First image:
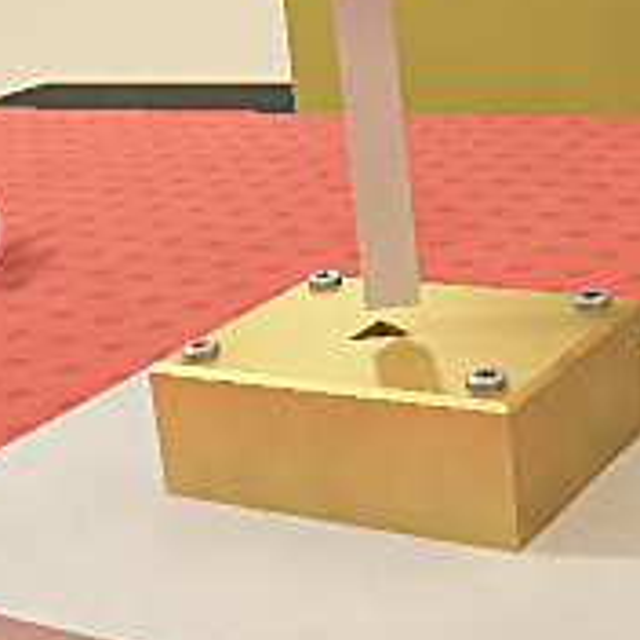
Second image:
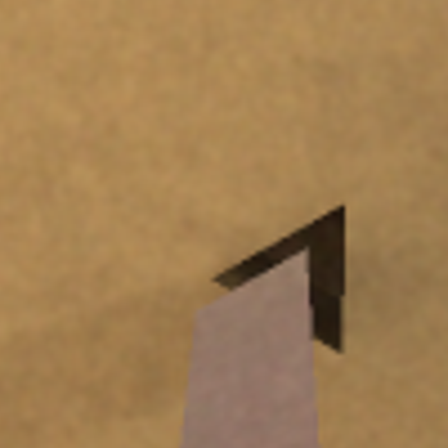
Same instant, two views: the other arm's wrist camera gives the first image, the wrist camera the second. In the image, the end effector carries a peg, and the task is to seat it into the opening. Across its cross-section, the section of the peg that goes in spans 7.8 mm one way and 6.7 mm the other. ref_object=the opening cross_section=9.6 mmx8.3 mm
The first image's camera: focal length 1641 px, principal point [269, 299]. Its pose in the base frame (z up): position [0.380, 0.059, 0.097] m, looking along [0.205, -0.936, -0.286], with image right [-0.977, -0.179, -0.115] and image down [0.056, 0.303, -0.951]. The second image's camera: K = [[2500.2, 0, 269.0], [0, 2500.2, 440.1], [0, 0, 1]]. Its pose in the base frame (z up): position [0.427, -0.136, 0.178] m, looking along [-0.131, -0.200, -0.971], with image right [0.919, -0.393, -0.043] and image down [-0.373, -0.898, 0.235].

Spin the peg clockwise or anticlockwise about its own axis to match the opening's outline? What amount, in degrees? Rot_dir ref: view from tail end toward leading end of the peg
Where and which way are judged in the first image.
0 deg
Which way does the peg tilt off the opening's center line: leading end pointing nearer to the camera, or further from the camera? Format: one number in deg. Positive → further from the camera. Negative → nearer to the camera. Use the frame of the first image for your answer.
-4
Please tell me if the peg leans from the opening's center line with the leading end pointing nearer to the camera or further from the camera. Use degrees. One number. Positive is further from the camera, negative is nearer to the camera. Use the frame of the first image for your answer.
-4
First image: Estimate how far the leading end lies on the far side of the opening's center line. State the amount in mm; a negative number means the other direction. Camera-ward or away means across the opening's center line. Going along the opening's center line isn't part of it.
0.2
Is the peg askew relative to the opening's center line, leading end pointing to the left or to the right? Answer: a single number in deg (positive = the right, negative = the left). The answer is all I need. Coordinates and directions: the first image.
0
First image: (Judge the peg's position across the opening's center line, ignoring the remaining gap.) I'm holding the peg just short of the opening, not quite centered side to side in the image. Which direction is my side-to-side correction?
Leftward.
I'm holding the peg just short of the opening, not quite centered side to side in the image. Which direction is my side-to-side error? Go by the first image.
Rightward.
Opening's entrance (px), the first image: [380, 331]
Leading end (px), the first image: [393, 304]
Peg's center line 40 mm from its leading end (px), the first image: [363, 16]
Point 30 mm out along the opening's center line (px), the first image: [359, 121]
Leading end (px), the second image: [269, 311]
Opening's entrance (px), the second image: [299, 279]
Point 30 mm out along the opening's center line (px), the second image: [281, 381]
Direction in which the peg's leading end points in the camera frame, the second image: [0.00, -0.29, 0.96]
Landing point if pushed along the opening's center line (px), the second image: [272, 300]
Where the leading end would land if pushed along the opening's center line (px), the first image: [395, 329]
